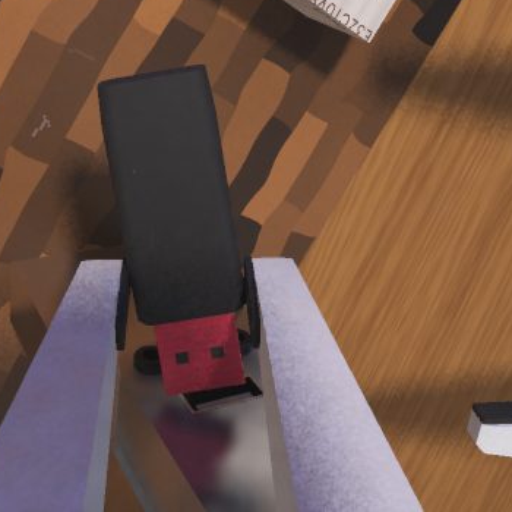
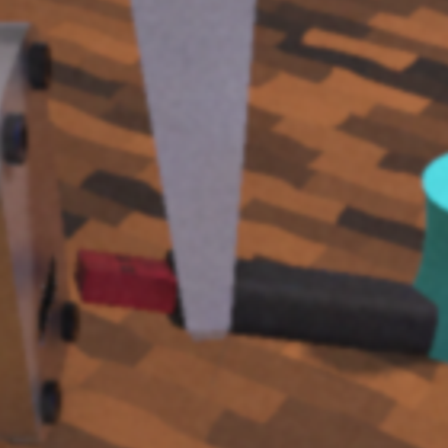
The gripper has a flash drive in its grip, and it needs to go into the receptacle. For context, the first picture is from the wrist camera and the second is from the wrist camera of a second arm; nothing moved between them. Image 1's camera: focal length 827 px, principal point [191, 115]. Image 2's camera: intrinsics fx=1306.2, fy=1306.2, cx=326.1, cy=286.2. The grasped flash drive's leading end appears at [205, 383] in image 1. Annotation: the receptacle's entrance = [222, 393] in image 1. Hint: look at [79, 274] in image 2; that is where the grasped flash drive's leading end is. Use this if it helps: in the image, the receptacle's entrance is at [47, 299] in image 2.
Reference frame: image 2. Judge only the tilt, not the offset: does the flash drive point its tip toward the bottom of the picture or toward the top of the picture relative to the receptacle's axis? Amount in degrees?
Up, 6 degrees

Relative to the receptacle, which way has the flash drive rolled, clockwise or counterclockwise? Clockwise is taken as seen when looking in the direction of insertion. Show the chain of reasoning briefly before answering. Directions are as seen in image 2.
Across its tip, its midline runs from [76, 291] to [82, 257]
Matched to the receptacle, that would run from [76, 287] to [82, 261]
So it's rolled about 25° clockwise
Answer: Clockwise

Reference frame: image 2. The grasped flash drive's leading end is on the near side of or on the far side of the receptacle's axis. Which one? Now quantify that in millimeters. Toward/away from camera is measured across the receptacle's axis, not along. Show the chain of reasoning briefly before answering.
Image 2: tip at [79, 274], receptacle at [47, 299]
Image 1: tip at [205, 383], receptacle at [222, 393]
Let g be the gap along the axis, d the offset away from image 2's camera, and s the offset downward in image 2
s ≈ -3.3 mm
In image 2 it looks 4.0 mm out along the axis: 0.98 g + 0.19 d = 4.0
In image 1 it looks -2.7 mm across the axis (right is positive): -0.99 d + 0.11 s = -2.7
Solving: g = 3.6 mm, d = 2.4 mm
Answer: Far side, 2.4 mm

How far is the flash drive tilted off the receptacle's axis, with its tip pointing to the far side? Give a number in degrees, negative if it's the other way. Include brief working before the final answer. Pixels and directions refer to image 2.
If it were straight, the flash drive would be seen about 80° from end-on
It's seen about 97° from end-on
Its back end leans 97 - 80 = 17° to the far side, so its tip points to the near side
Answer: -17
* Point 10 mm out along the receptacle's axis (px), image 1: [229, 338]
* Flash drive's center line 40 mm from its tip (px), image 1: [160, 126]
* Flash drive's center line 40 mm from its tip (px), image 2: [367, 312]
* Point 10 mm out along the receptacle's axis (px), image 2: [125, 301]
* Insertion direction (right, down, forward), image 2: [-1.00, -0.03, -0.02]
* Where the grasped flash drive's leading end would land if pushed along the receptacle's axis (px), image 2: [51, 273]
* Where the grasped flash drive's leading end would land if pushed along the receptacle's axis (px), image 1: [203, 403]
